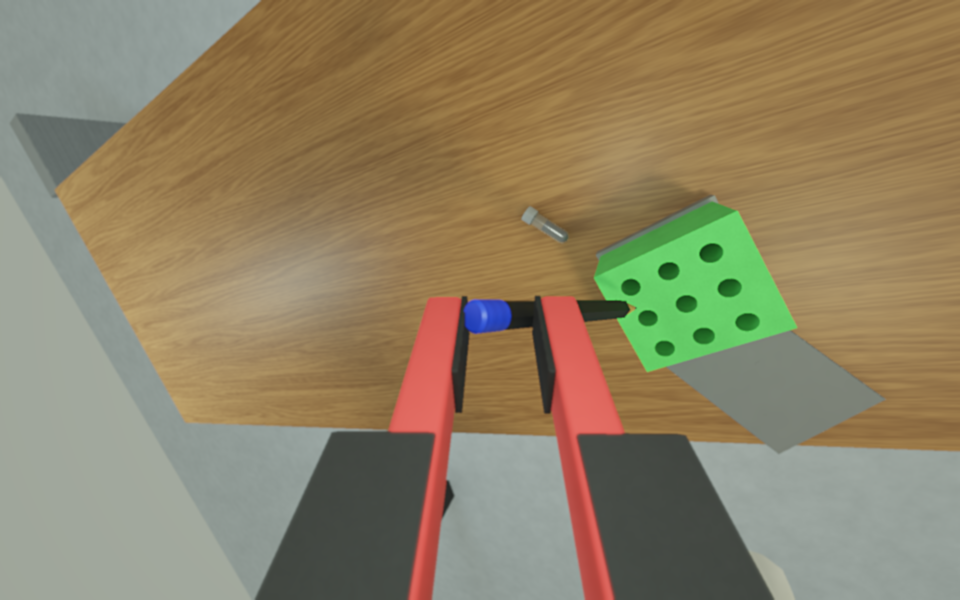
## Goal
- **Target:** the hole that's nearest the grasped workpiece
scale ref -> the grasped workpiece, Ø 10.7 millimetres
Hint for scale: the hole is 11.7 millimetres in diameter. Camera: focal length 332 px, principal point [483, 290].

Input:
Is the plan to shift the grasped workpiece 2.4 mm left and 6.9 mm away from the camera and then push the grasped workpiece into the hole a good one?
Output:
No. That move goes the wrong way. Swing the grasped workpiece's back end 21° right and 20° away from the camera, pivoting on its leading end. Move the grasped workpiece 2.4 mm left and 6.9 mm toward the camera. Then slide it straight in.
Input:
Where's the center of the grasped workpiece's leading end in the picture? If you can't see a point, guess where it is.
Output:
[635, 307]
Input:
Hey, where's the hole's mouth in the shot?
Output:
[630, 287]
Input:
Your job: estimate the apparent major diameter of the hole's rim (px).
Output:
20 px
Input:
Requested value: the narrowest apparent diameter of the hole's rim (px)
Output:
17 px
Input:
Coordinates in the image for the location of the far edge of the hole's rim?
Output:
[631, 296]
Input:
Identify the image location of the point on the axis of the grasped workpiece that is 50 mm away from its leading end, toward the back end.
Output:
[595, 310]
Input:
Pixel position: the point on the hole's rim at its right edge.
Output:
[640, 287]
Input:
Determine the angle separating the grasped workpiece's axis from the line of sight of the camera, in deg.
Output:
21°
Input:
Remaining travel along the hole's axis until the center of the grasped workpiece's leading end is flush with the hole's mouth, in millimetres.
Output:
18.1 mm
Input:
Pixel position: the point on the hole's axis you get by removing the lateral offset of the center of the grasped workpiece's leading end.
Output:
[630, 297]
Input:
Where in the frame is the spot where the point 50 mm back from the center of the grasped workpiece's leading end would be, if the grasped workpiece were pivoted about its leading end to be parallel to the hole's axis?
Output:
[638, 347]
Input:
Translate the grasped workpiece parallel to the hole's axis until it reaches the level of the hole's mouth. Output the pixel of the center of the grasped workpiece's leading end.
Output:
[635, 297]
